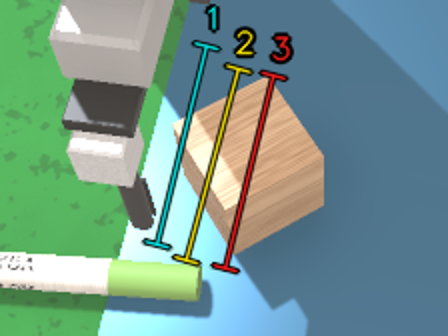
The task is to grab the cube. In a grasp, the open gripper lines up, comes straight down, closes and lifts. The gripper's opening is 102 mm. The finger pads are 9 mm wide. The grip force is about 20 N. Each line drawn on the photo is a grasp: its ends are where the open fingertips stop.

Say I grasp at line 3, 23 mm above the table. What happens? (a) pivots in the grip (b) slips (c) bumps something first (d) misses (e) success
e
